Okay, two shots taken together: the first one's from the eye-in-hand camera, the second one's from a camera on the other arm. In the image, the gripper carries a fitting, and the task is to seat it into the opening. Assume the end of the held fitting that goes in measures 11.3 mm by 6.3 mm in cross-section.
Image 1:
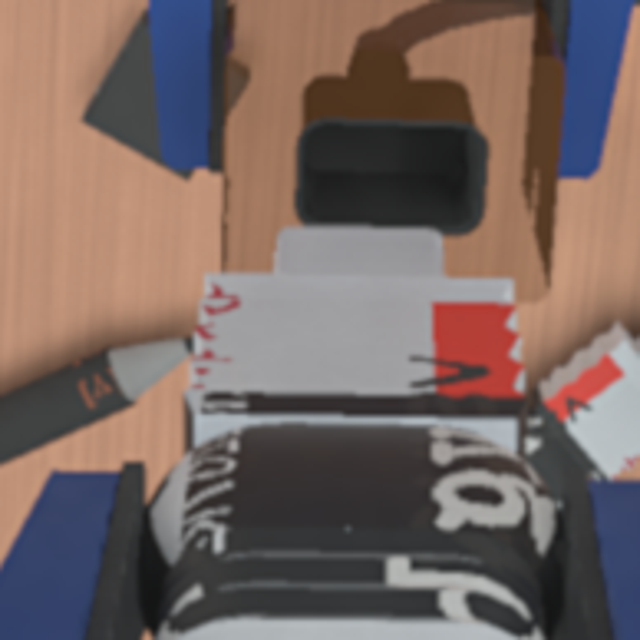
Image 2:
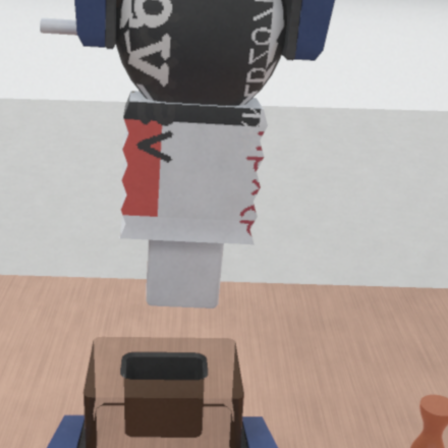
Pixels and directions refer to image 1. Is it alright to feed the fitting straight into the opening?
No. Swing the fitting's tail end 2 degrees right, pivoting on its tip. Shift the fitting 2.9 mm right and 2.1 mm to the near side. Then slide it straight in.
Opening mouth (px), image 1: (391, 178)
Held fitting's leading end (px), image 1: (359, 267)
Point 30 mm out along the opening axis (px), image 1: (413, 355)
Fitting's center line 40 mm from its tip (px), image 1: (353, 555)
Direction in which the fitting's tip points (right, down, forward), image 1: [-0.04, -0.35, 0.93]
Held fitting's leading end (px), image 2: (181, 298)
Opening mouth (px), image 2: (164, 365)
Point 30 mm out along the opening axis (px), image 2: (166, 185)
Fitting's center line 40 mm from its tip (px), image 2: (200, 32)
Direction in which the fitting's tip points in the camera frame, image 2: [-0.06, 0.89, 0.45]
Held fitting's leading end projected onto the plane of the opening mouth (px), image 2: (180, 358)
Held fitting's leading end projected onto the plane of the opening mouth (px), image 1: (354, 209)
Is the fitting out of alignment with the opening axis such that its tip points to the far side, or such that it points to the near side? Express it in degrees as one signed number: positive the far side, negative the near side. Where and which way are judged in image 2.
1
